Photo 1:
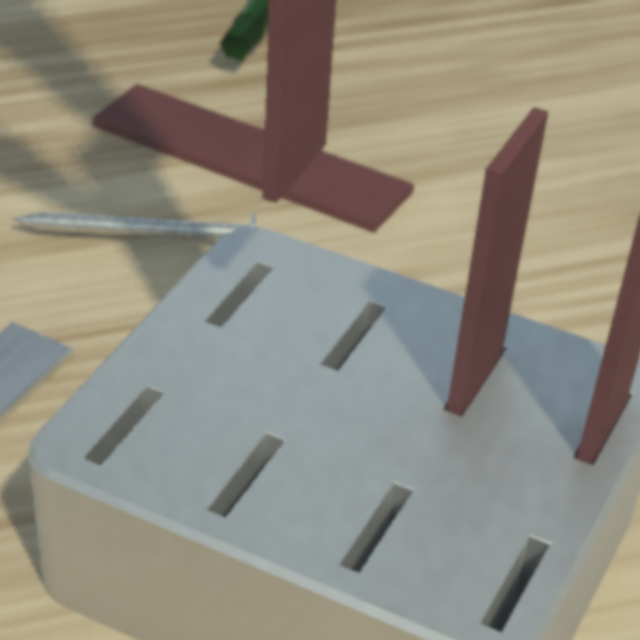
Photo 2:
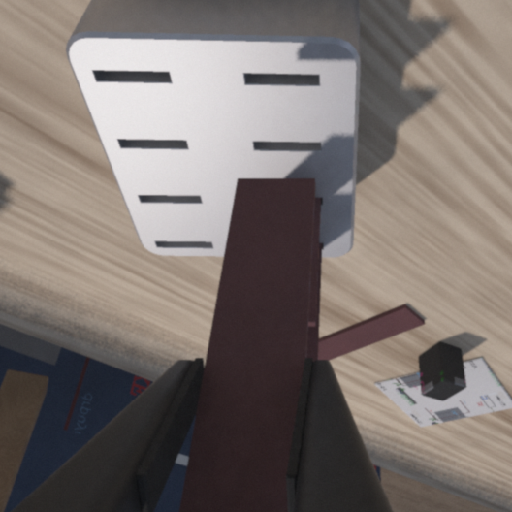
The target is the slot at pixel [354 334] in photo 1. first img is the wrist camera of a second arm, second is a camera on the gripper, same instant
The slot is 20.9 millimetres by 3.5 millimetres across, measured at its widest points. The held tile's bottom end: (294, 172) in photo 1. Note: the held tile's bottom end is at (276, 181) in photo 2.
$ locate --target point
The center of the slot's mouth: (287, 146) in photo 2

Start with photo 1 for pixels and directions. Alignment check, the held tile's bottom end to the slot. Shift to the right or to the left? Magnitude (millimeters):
Right, 12.8 mm
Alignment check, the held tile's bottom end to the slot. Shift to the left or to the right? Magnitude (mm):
Right, 12.8 mm
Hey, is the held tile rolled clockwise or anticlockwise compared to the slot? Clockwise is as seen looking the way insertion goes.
Anticlockwise
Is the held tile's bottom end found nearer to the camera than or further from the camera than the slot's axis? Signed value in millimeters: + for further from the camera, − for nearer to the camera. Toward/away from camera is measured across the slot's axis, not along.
+5.8
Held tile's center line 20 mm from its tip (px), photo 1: (300, 68)
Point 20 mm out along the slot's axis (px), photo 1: (362, 246)
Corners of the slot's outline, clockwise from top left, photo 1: (369, 300), (386, 306), (337, 370), (320, 363)
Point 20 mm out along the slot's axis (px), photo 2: (282, 191)
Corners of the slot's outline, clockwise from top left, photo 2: (253, 141), (320, 142), (320, 151), (254, 150)
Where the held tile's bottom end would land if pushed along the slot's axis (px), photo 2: (285, 109)
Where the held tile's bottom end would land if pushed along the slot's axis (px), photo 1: (287, 309)
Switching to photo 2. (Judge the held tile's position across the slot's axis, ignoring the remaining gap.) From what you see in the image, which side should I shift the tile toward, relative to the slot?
The right
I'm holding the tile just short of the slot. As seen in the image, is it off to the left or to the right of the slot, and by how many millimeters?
To the left, 1.9 mm
